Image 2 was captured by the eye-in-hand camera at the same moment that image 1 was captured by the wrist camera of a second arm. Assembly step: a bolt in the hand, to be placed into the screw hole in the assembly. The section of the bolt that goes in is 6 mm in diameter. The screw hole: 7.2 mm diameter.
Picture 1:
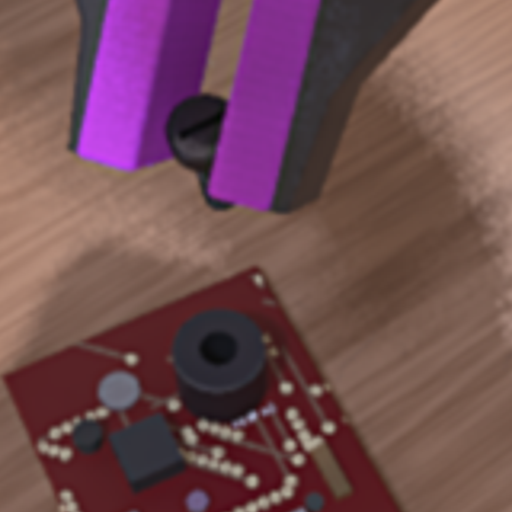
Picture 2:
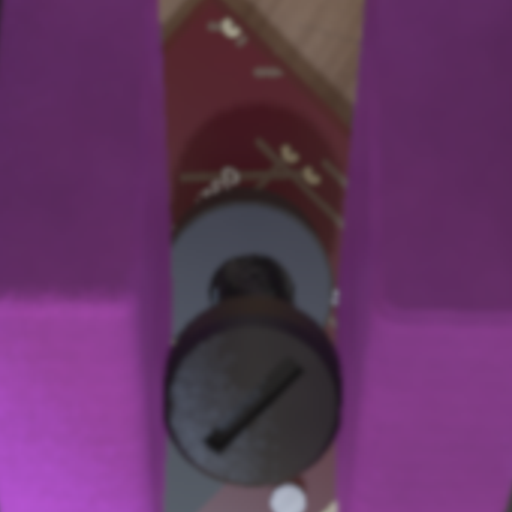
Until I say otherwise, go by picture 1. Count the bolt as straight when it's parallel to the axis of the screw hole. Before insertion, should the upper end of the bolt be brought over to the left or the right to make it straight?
right
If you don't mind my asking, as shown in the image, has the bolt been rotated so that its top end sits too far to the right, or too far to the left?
Its top end sits 5° too far to the left.
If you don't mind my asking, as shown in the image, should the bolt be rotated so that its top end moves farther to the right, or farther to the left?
Its top end should move 5° farther to the right.
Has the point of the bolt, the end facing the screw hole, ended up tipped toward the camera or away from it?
Away from it
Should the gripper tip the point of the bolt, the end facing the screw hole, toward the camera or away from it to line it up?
Toward the camera
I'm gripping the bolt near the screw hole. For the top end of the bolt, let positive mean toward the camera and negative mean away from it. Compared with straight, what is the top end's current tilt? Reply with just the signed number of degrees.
7
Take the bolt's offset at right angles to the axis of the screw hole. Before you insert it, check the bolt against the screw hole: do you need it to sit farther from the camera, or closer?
Closer
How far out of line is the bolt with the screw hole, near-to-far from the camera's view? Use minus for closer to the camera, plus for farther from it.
+5.7 mm
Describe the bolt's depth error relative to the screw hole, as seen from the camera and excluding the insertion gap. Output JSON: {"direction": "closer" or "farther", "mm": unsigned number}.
{"direction": "farther", "mm": 5.7}
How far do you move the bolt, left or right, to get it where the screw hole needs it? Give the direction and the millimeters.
3.0 mm left
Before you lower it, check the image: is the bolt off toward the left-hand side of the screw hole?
No
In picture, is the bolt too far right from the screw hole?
Yes
